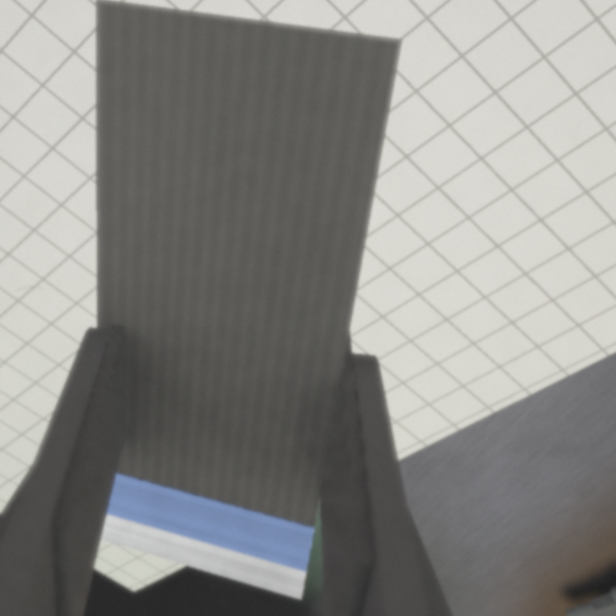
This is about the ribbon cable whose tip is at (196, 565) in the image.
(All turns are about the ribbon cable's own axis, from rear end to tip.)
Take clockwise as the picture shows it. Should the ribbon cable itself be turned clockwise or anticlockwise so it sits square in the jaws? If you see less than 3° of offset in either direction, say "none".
Anticlockwise
